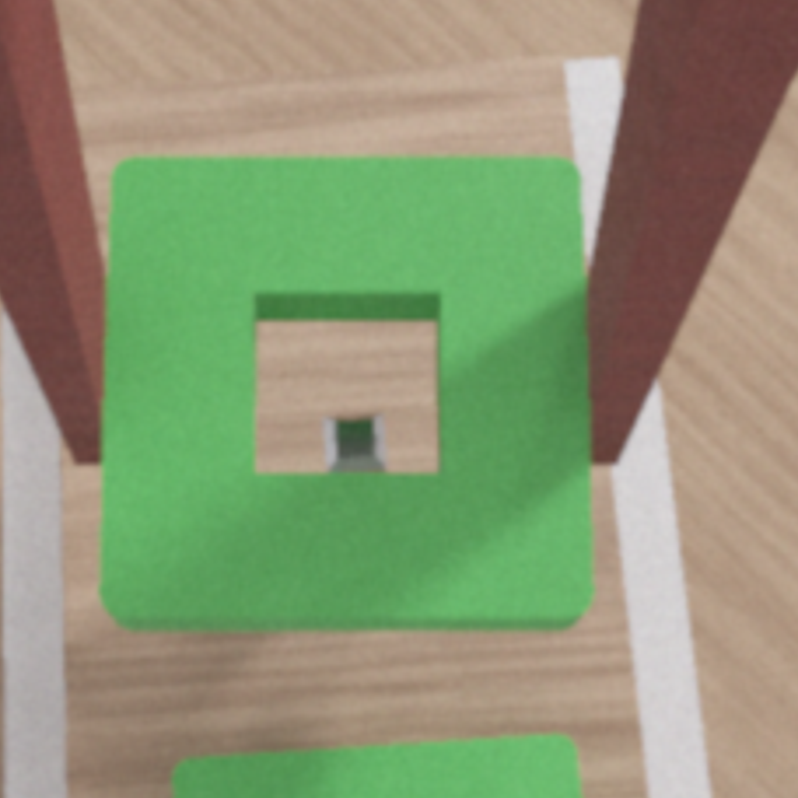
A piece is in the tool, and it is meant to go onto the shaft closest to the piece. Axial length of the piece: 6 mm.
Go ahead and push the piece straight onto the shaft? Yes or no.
No. Swing the piece's back end 4° to the far side, pivoting on its lower end. Roll it 4° counterclockwise, as seen from its back end. Then guide it straight on.
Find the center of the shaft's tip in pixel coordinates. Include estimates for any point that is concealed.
(355, 438)
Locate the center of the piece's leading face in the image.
(346, 406)
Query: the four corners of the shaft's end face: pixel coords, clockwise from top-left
(333, 420), (374, 418), (376, 455), (336, 458)
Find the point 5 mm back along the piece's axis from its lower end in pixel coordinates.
(346, 386)
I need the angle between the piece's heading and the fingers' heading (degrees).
20°
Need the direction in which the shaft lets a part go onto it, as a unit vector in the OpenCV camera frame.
[0.01, 0.23, 0.97]
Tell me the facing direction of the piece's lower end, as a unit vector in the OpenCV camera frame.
[0.00, 0.15, 0.99]
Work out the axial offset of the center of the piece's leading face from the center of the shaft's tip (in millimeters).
8.3 mm
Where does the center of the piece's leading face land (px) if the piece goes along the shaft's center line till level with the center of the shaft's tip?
(347, 443)
